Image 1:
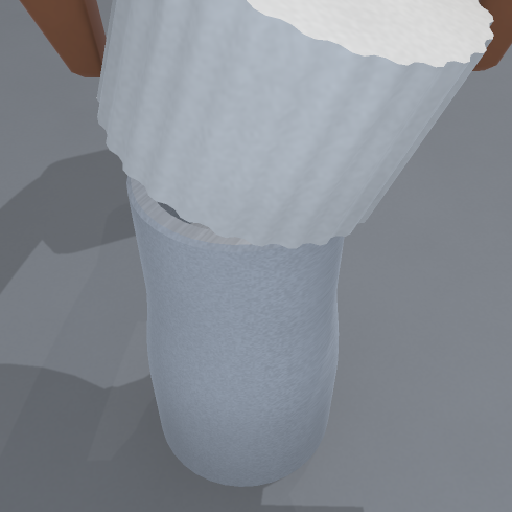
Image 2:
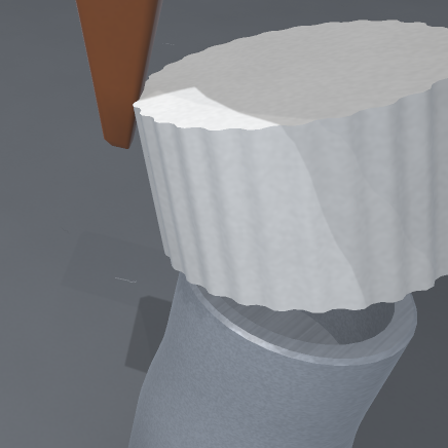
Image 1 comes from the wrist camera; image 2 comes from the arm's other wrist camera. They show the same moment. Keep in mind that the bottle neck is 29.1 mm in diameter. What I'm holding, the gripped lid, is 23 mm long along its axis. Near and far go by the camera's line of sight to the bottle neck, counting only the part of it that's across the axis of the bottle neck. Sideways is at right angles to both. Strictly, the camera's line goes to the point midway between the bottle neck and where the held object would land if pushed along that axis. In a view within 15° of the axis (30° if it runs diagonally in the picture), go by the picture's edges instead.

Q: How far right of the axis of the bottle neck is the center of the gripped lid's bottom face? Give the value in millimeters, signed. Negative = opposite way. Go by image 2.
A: -1.5
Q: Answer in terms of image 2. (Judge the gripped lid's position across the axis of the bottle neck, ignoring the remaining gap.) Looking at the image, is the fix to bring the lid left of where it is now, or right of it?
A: The fix is to bring it right.
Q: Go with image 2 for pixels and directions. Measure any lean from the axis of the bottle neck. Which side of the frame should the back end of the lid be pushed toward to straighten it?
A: Right
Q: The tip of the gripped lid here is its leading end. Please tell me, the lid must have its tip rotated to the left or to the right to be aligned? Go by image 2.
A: To the left.
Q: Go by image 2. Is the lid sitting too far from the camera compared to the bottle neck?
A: Yes
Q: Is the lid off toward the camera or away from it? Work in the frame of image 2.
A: away
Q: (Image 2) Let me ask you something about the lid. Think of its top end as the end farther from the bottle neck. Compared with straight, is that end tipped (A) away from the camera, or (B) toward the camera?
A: A
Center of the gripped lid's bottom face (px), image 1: [248, 131]
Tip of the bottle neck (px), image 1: [240, 170]
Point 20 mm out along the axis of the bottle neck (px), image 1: [236, 15]
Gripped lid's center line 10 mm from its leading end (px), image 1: [277, 61]
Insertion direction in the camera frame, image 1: [-0.03, 0.69, 0.72]
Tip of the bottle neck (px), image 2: [293, 275]
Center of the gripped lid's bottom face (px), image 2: [298, 228]
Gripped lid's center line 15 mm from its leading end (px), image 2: [286, 128]
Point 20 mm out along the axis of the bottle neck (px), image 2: [340, 157]
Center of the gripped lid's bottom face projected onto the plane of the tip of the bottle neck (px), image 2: [284, 265]
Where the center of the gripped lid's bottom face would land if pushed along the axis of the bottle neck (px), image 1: [249, 178]
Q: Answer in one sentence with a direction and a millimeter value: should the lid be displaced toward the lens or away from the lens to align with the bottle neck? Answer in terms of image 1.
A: It should be displaced 1.7 mm away from the lens.
